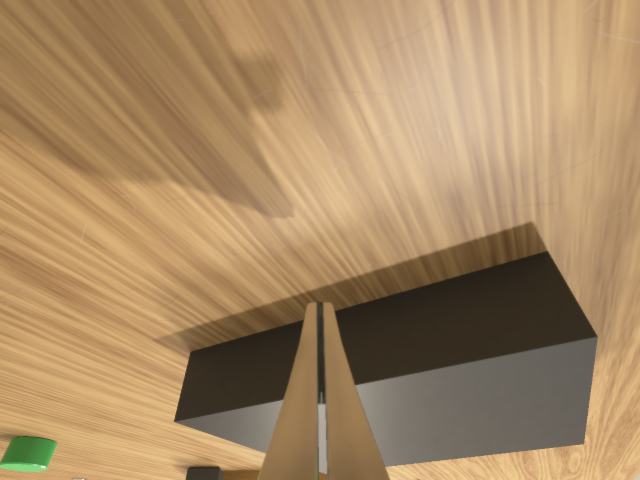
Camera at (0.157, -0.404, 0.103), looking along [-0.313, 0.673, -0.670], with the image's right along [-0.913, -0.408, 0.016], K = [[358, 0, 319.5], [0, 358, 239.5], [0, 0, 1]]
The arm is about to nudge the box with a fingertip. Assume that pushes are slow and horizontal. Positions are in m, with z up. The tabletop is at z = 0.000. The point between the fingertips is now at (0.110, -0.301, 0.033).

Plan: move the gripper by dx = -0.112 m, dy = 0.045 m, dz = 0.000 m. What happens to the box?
It slides, and turns clockwise by about 20° (seen from above).

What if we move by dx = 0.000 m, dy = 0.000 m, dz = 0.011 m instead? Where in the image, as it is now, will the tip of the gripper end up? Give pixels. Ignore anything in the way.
(320, 334)

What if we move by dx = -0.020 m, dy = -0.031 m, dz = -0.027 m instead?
(400, 213)
